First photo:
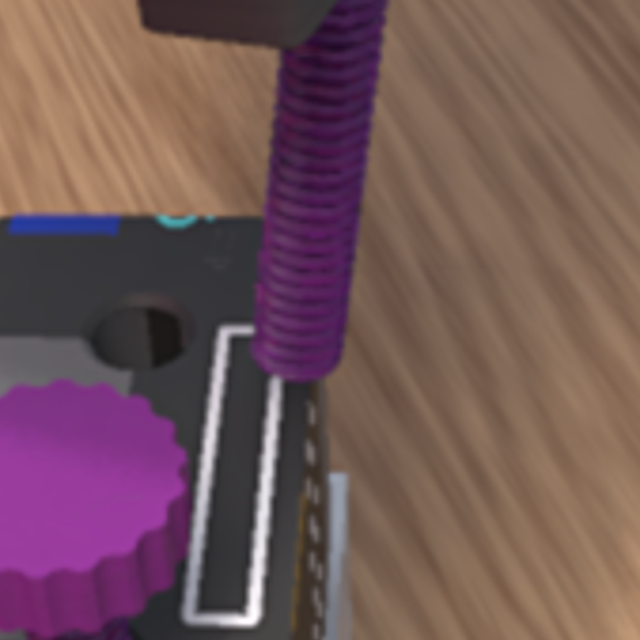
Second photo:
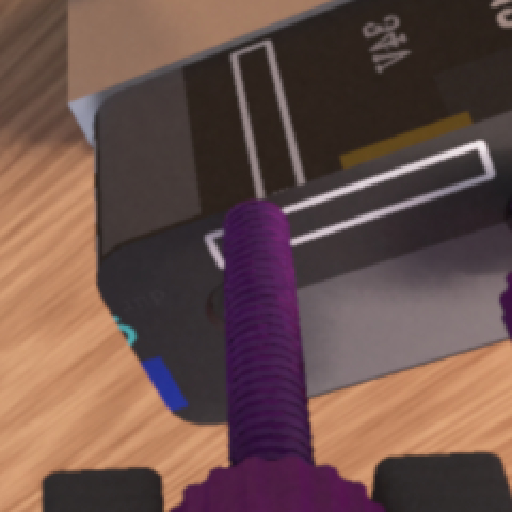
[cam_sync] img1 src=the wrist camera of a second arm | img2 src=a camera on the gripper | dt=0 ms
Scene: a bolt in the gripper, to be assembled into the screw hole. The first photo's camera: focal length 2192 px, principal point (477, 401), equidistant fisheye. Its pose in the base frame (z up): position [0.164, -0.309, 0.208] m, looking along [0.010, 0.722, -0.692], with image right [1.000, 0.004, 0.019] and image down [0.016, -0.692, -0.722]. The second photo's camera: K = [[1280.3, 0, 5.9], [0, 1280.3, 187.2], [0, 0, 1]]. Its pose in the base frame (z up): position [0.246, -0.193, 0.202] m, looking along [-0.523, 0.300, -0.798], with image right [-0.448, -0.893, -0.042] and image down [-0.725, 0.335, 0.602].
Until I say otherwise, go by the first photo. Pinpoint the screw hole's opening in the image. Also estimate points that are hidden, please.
(138, 331)
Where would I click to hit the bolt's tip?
(297, 354)
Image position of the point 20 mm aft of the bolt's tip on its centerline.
(317, 163)
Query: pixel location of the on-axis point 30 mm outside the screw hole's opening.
(108, 51)
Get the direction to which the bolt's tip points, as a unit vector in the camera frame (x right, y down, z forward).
[-0.13, 0.74, 0.66]
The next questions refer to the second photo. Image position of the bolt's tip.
(255, 225)
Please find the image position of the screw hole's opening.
(246, 306)
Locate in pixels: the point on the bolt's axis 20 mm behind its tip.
(262, 330)
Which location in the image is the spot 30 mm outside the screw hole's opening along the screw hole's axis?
(275, 491)
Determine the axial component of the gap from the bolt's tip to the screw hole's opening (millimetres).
3.2
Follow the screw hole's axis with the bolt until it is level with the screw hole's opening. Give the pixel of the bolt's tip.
(252, 208)
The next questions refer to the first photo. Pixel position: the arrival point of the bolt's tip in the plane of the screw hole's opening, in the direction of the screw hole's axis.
(298, 381)
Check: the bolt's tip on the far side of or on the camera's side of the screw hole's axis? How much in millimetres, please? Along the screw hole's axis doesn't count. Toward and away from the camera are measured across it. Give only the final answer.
8.2 mm to the camera's side
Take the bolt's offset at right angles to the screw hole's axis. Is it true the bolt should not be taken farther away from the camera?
No
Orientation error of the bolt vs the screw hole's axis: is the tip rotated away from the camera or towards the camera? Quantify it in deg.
1° towards
